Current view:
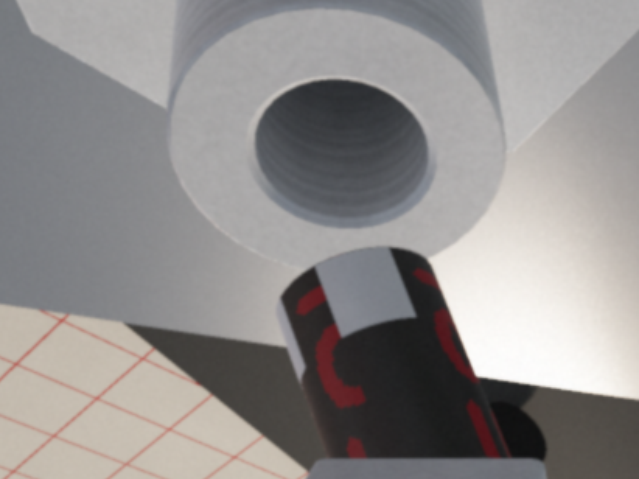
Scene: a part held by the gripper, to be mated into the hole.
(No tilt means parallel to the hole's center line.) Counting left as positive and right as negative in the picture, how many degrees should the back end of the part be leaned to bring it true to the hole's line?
16°

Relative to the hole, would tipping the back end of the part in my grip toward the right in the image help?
No

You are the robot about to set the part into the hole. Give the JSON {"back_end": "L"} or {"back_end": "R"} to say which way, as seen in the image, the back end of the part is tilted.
{"back_end": "R"}

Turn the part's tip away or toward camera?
away

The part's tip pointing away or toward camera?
toward

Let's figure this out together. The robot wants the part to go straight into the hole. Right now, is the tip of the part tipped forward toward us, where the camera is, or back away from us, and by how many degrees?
Forward toward us, 14 degrees.

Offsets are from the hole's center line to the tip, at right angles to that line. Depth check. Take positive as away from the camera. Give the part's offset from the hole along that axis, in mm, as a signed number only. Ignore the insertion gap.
+1
